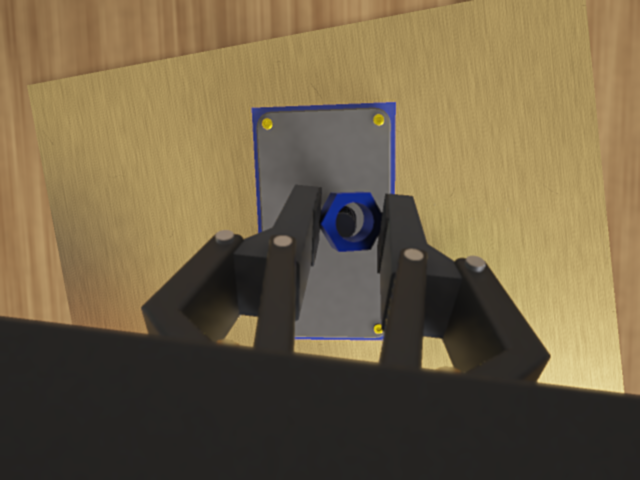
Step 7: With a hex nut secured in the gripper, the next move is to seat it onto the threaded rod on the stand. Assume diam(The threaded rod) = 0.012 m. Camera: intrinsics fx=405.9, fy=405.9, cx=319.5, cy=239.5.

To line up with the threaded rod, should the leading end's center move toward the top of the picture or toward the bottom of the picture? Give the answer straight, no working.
down
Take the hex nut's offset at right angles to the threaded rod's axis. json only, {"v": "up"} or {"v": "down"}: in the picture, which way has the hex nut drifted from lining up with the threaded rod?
{"v": "up"}
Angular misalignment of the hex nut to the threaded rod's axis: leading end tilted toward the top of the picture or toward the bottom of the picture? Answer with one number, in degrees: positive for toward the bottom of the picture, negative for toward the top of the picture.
2
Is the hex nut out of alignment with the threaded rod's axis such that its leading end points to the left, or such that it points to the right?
left
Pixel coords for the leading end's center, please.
(346, 219)
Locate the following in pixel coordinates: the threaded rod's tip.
(341, 226)
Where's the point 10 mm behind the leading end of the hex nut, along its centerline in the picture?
(354, 222)
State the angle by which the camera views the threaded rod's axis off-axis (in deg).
9
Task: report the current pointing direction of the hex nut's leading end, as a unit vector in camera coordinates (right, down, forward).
[-0.21, -0.14, 0.97]
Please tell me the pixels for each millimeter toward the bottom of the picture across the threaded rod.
2.4
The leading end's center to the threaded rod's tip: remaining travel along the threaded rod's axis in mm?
Hard to tell from nearly end-on: roughly 7 to 25 mm. A look from the side would settle it.
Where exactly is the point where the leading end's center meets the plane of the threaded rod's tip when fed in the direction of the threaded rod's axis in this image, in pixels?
(347, 212)
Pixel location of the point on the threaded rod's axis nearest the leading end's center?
(339, 235)
